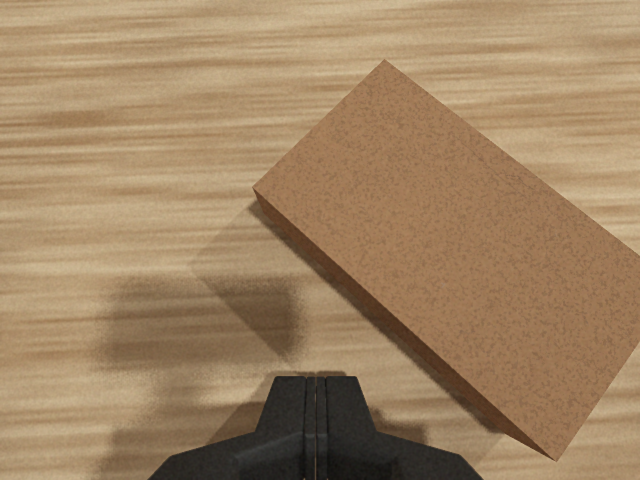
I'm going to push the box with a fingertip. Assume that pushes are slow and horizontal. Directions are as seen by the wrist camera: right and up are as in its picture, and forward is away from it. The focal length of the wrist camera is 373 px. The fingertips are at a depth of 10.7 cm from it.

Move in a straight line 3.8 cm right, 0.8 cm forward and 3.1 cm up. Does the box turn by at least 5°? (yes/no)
yes

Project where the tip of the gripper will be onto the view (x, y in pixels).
[439, 287]
